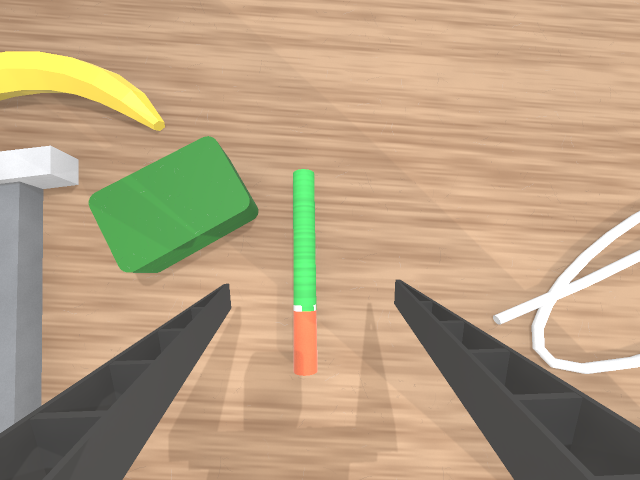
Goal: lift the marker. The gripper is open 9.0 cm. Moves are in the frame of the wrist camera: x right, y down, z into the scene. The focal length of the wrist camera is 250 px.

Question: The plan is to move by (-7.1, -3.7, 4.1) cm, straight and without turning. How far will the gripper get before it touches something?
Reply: About 5.4 cm

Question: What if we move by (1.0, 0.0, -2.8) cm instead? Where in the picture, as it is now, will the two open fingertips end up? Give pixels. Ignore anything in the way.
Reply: (231, 310) and (437, 305)

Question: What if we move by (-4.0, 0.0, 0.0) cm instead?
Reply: (156, 296) and (322, 291)

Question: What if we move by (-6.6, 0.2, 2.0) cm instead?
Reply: (135, 291) and (281, 288)

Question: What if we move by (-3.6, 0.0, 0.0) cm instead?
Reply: (164, 295) and (329, 291)

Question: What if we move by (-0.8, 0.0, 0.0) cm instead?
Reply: (215, 296) and (379, 291)

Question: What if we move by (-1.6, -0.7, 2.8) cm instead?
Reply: (221, 275) and (358, 272)

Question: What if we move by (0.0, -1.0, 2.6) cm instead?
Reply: (244, 272) and (382, 269)
